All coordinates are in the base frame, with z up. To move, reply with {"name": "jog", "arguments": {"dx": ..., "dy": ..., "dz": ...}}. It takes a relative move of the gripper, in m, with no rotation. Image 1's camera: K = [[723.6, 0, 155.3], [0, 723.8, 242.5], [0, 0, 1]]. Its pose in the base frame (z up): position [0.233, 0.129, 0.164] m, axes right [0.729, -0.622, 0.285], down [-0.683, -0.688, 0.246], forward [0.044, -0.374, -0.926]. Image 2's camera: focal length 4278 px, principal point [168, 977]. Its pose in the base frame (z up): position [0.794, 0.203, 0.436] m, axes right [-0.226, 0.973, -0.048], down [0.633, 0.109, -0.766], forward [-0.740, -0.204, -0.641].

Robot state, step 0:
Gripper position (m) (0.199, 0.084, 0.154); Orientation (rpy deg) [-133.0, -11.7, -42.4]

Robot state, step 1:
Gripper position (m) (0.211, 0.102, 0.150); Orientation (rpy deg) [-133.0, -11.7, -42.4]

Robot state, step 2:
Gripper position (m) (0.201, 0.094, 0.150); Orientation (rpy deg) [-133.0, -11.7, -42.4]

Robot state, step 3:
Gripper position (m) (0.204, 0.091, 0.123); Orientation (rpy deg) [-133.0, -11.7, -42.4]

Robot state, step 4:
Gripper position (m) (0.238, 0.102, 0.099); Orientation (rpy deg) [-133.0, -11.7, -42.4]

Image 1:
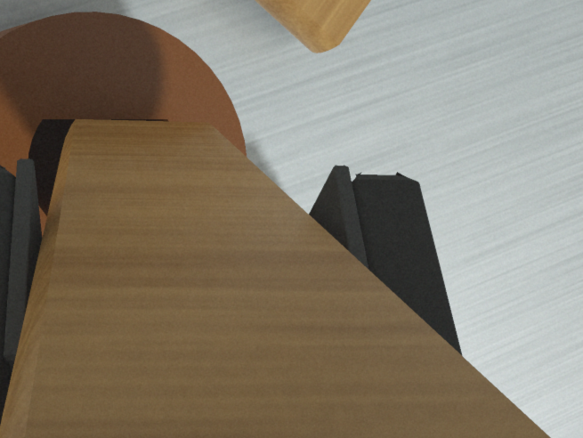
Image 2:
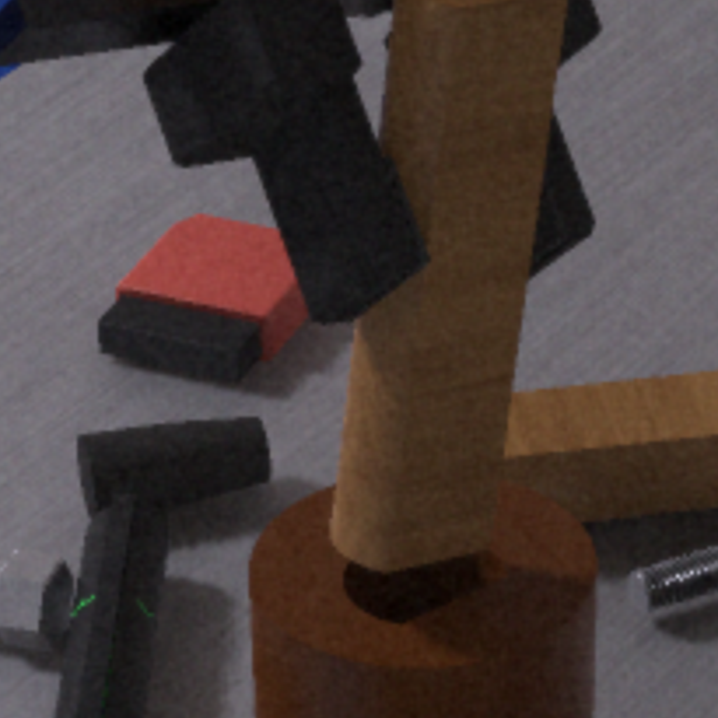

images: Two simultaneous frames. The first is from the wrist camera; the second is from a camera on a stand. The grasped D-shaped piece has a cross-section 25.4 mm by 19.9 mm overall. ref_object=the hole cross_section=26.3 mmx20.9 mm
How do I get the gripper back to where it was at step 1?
{"name": "jog", "arguments": {"dx": -0.027, "dy": 0.000, "dz": 0.051}}
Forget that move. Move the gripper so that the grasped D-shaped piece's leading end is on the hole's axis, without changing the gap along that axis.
{"name": "jog", "arguments": {"dx": -0.003, "dy": 0.002, "dz": 0.000}}
